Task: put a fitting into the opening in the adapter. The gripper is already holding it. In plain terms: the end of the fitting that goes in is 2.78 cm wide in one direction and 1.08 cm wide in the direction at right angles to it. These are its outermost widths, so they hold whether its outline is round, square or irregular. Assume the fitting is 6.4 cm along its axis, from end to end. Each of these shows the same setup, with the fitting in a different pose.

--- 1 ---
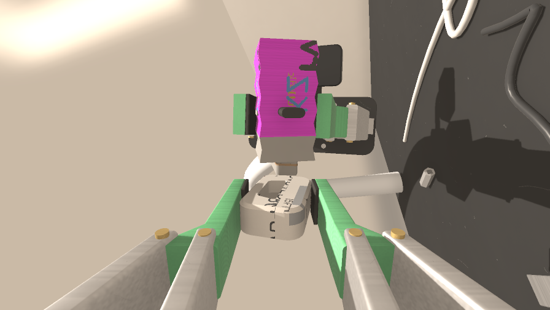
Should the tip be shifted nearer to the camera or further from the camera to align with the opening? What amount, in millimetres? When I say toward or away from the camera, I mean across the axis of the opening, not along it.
0.6 mm further
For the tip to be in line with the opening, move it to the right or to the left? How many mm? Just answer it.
5.8 mm left
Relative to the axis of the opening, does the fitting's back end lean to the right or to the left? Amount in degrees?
0°
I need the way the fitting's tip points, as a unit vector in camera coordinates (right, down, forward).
[0.00, 0.98, 0.22]
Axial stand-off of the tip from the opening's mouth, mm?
12.1 mm

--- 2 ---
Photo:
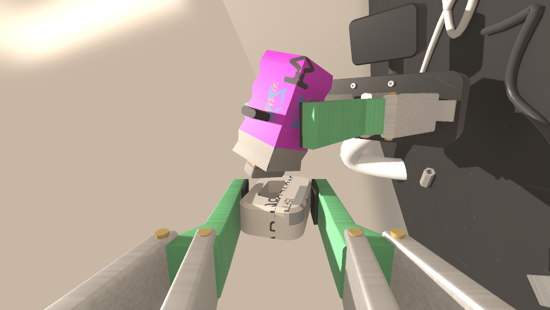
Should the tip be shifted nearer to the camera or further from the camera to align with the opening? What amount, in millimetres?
2.4 mm nearer
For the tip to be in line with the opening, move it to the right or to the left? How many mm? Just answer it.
5.6 mm right
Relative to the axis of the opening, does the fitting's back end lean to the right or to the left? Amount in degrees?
19° right
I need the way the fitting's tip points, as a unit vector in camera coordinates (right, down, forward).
[-0.33, 0.93, 0.18]
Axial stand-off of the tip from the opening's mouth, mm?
8.0 mm

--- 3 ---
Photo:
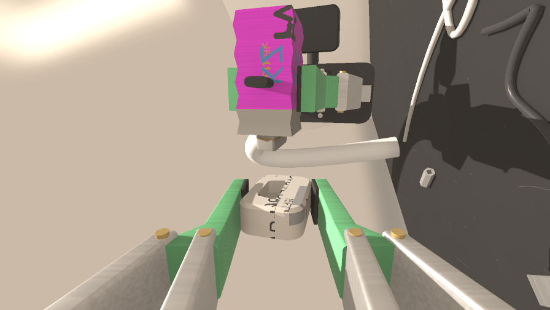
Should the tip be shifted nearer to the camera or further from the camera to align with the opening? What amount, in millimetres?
0.0 mm
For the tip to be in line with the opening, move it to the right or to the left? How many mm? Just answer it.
0.0 mm
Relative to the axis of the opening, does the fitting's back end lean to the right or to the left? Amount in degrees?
0°
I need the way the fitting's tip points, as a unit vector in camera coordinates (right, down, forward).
[0.00, 0.98, 0.22]
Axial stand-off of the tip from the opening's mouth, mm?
25.1 mm

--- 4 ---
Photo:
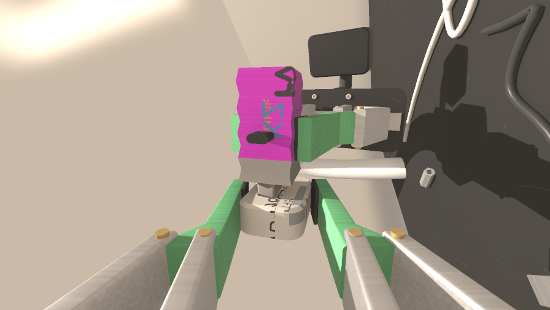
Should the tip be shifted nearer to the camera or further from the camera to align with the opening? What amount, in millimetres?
0.1 mm further
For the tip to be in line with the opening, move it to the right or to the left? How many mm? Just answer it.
0.0 mm
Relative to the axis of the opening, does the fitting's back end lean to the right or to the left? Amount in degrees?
0°
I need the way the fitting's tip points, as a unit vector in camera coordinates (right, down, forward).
[-0.01, 0.98, 0.21]
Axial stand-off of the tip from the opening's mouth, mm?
0.3 mm

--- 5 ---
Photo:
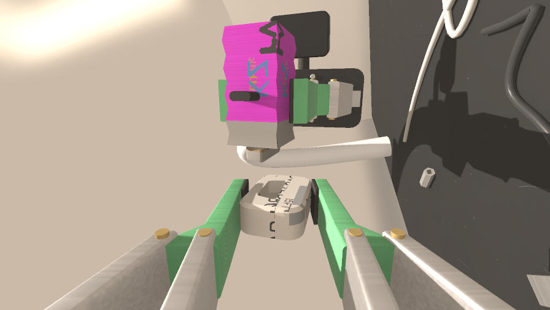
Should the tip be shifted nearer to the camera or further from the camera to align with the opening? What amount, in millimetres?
1.5 mm nearer
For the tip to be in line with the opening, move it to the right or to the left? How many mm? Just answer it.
4.9 mm right
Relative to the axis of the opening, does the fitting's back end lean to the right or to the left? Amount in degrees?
0°
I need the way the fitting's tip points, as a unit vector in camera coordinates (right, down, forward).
[0.00, 0.98, 0.22]
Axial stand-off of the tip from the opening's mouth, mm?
19.1 mm

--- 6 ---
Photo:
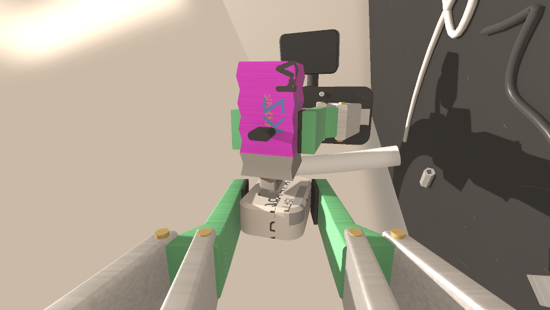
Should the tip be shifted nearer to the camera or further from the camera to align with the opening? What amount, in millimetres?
2.5 mm nearer
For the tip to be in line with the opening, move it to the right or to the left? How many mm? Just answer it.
0.9 mm left
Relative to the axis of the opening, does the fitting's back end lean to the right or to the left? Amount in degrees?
0°
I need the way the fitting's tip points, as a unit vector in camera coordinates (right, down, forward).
[-0.01, 0.96, 0.29]
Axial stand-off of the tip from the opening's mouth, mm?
3.8 mm
